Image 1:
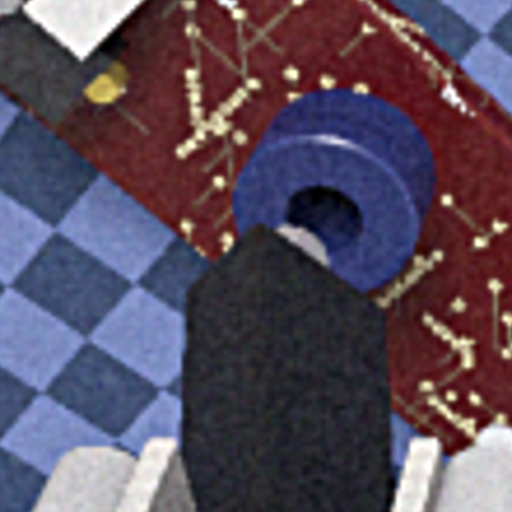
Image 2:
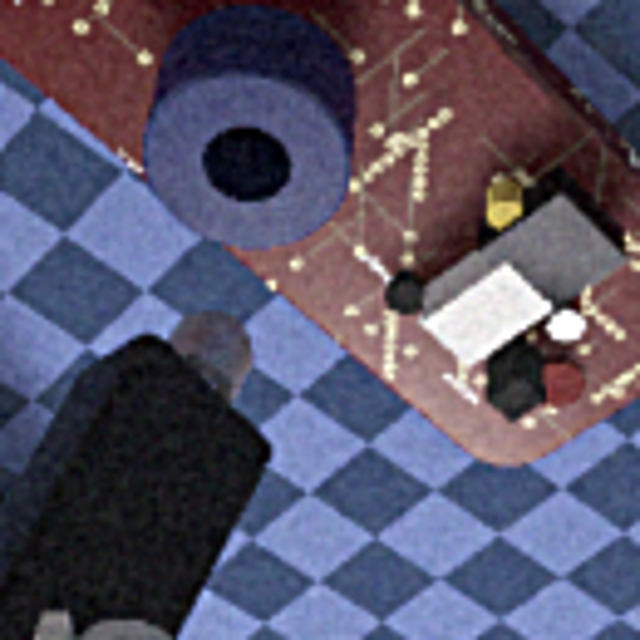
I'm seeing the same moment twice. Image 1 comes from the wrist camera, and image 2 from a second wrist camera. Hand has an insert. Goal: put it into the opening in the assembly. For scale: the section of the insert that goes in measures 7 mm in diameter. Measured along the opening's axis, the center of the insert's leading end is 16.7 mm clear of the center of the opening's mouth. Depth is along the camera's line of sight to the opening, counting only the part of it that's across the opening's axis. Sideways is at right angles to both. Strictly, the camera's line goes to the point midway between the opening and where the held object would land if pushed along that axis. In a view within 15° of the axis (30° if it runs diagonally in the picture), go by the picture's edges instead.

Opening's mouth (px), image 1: (324, 219)
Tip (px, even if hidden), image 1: (286, 253)
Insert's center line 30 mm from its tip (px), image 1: (288, 433)
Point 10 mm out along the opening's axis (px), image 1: (300, 269)
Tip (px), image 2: (219, 335)
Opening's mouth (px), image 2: (247, 164)
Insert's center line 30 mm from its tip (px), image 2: (78, 593)
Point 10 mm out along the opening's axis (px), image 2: (237, 231)
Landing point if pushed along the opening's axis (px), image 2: (237, 218)
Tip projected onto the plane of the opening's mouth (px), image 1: (329, 169)
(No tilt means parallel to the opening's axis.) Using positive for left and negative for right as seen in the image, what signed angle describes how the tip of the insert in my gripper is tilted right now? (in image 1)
12°
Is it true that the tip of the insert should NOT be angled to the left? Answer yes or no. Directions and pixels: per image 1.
yes
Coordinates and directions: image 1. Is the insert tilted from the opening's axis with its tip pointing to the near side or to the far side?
Far side
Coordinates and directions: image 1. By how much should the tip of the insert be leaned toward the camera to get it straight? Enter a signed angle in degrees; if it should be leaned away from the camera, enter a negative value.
8°
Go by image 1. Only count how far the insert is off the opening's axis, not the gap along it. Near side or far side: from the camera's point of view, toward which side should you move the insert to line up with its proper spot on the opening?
Far side
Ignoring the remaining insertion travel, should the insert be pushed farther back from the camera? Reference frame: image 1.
Yes.
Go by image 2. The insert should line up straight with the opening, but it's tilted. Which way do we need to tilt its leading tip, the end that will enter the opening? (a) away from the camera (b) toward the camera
a
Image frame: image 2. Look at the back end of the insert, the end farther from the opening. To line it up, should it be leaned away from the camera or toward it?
Toward it
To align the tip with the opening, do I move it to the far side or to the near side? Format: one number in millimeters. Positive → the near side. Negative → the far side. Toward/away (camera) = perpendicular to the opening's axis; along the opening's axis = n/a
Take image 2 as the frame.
5.8
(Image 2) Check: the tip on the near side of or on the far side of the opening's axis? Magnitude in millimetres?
Far side, 5.8 mm
